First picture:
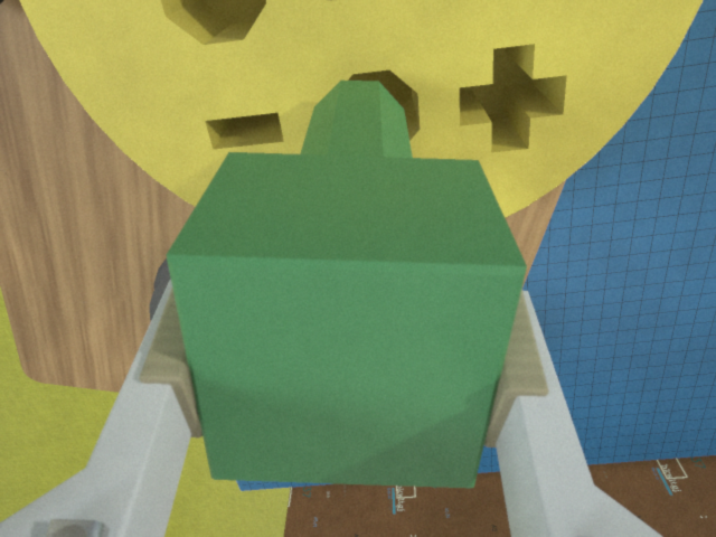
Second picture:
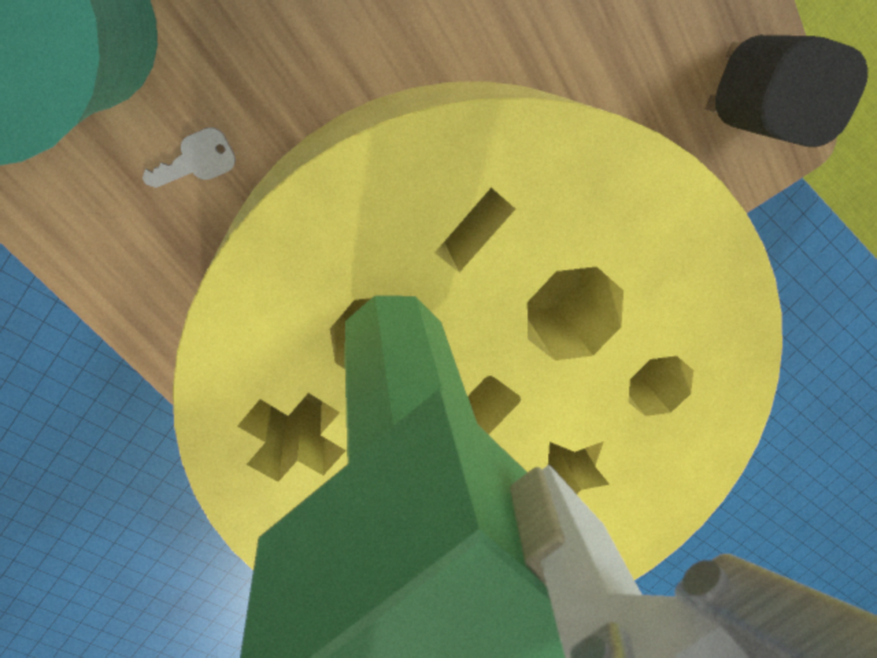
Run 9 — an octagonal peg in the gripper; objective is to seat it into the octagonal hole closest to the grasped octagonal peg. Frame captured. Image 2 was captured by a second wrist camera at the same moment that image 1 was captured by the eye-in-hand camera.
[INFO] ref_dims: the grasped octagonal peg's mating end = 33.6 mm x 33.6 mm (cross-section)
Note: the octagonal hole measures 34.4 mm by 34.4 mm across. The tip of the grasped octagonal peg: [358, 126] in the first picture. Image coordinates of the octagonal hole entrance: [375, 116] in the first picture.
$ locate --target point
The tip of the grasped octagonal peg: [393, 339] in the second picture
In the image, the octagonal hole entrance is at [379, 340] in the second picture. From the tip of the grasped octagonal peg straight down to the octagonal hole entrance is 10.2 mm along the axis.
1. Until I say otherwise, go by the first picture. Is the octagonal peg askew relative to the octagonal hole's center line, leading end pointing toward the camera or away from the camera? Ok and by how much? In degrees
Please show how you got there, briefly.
If it were straight, the octagonal peg would be seen about 18° from end-on
It's seen about 18° from end-on
Its back end leans 18 - 18 = 0°
So: 0 degrees
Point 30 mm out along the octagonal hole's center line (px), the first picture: [376, 143]
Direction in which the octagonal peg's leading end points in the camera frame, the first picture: [0.02, -0.55, 0.84]
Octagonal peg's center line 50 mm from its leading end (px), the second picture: [406, 416]
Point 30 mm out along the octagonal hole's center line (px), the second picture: [384, 380]
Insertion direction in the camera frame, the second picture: [-0.14, -0.42, 0.90]
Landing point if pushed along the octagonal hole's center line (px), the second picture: [391, 327]
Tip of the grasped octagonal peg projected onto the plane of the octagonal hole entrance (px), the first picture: [359, 117]
